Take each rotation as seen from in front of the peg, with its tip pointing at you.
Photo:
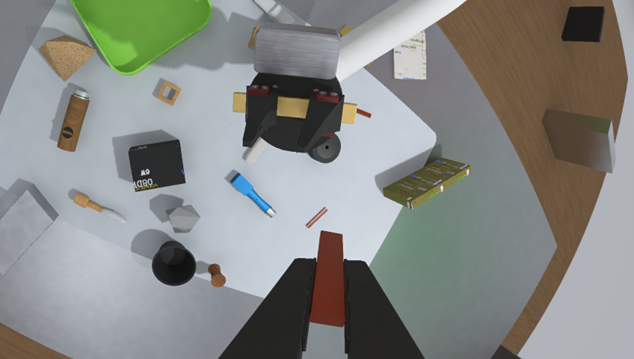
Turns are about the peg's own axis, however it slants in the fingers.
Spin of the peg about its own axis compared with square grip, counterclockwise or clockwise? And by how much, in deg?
counterclockwise, 9°
